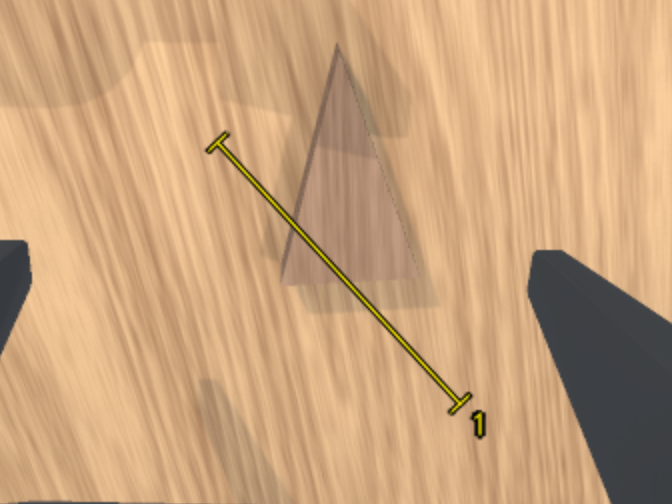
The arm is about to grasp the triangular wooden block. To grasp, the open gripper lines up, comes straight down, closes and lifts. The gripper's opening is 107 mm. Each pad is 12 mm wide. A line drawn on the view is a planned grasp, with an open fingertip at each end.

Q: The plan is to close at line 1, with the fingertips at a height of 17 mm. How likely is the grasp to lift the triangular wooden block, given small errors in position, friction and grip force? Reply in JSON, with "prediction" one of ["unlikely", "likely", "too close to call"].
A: {"prediction": "unlikely"}
